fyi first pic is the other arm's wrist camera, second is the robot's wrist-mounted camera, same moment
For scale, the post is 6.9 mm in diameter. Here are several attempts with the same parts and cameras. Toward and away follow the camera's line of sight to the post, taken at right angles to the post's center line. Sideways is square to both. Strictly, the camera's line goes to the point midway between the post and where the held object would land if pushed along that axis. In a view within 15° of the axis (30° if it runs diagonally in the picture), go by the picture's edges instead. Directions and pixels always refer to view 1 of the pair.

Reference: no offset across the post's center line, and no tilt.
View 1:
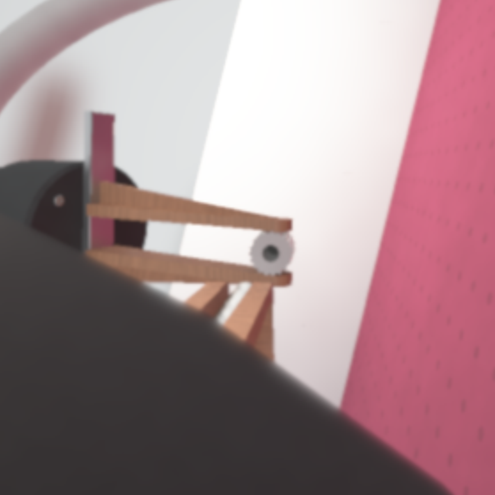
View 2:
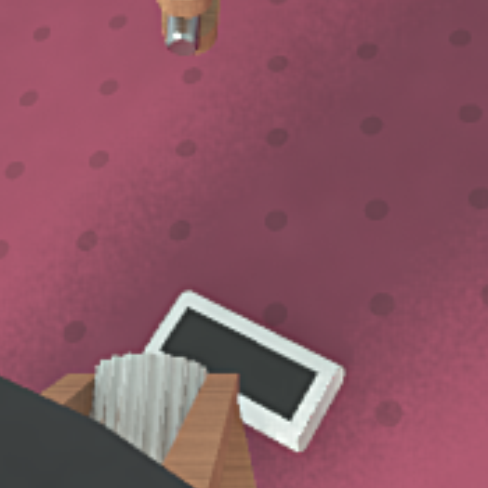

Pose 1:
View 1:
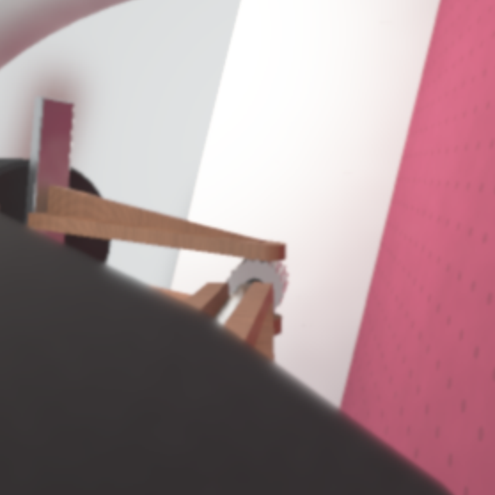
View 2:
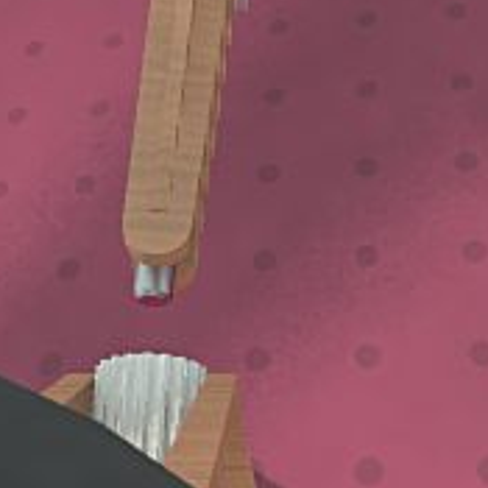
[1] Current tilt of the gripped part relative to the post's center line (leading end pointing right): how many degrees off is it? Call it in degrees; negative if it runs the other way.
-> -1
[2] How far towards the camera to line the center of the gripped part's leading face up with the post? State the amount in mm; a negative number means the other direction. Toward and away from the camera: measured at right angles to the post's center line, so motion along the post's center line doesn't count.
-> 1.0
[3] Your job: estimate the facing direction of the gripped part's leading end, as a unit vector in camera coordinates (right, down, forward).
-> [0.00, -0.04, -1.00]

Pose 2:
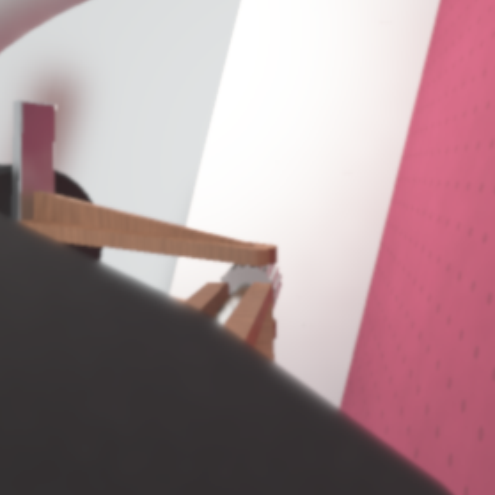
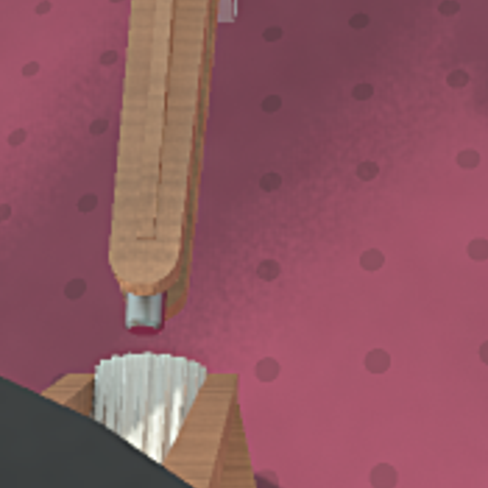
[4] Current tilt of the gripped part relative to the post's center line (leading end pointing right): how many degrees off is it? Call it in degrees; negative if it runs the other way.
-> 0
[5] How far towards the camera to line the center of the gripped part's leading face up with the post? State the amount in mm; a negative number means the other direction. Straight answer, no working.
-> 2.6
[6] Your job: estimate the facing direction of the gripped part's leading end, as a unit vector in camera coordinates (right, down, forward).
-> [0.00, 0.00, -1.00]

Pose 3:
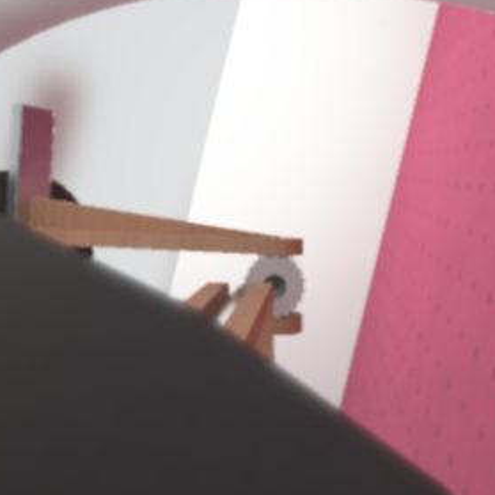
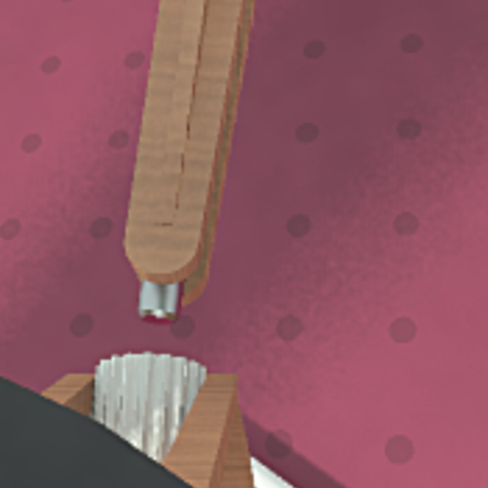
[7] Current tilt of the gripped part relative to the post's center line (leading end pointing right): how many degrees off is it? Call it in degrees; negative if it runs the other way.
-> 3
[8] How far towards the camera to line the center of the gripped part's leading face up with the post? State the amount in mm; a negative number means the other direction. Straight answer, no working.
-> -3.9
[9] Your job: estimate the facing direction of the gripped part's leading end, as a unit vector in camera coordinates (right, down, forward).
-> [0.09, -0.08, -0.99]

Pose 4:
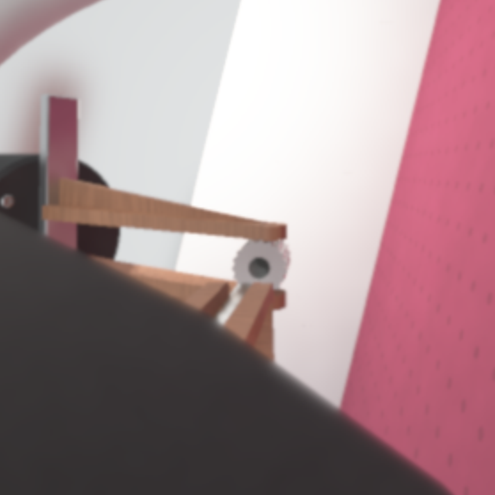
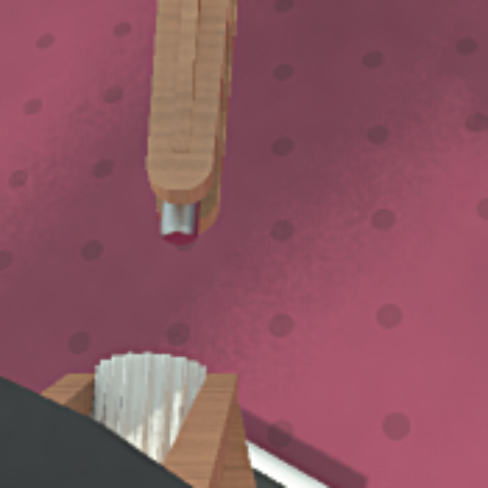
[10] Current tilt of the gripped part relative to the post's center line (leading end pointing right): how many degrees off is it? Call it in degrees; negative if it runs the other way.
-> 0
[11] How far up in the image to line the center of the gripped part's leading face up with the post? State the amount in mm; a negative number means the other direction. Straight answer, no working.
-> -2.6
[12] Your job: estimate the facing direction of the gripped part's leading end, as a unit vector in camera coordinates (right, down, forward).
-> [0.00, 0.00, -1.00]
